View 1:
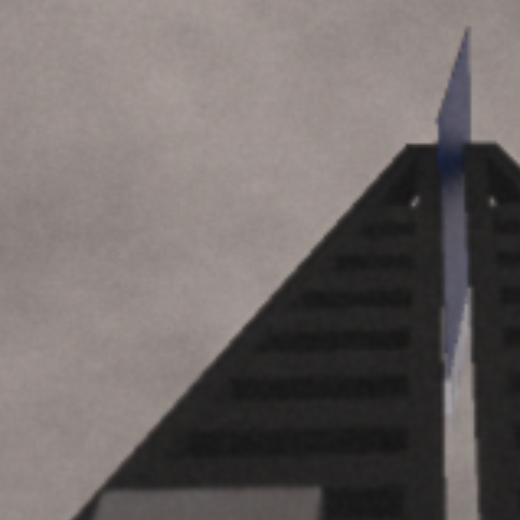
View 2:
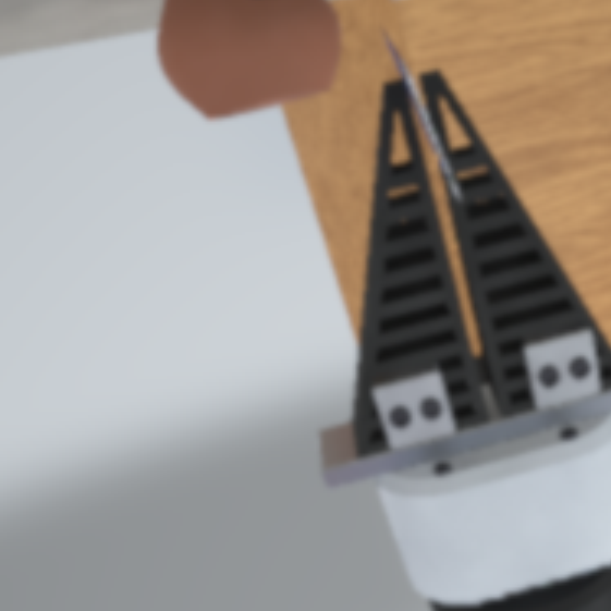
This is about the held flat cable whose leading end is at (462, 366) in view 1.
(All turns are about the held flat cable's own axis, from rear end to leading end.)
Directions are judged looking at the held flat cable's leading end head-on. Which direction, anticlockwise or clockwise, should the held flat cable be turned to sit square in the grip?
clockwise
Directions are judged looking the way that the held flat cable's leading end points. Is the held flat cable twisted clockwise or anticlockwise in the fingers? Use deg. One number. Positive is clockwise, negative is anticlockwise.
10.7
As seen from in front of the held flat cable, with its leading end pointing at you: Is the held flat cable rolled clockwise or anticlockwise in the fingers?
anticlockwise
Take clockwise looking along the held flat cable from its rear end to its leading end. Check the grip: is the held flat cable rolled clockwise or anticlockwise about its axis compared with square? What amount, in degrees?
10.7° clockwise
